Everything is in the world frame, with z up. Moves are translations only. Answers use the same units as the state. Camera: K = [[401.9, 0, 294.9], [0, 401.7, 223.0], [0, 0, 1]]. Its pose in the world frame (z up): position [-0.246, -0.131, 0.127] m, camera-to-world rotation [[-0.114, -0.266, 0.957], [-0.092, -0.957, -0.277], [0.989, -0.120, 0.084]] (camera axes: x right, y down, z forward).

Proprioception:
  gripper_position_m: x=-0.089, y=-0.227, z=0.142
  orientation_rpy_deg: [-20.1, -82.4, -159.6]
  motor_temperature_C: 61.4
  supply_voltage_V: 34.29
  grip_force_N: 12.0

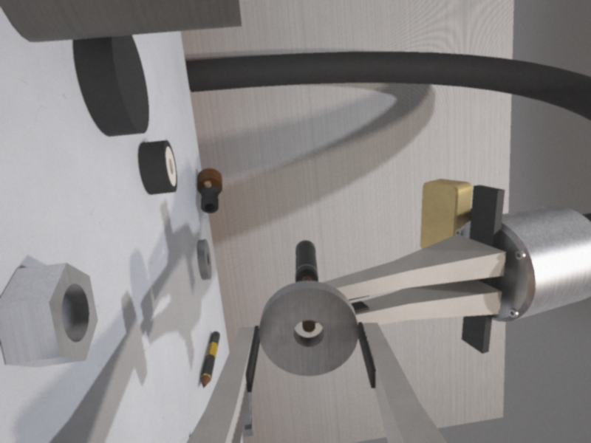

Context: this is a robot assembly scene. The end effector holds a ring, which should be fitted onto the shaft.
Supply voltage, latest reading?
34.29 V
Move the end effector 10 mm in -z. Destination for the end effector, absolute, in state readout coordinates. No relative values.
x=-0.089, y=-0.227, z=0.132
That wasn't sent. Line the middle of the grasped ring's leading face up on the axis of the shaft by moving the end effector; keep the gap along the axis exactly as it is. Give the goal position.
x=-0.089, y=-0.229, z=0.142
